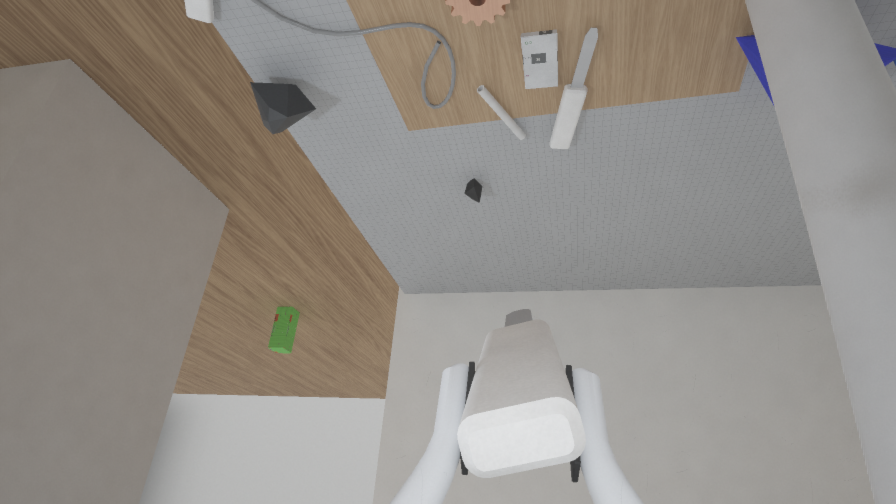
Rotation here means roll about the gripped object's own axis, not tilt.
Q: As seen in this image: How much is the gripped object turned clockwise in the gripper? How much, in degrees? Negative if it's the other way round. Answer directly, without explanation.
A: -15
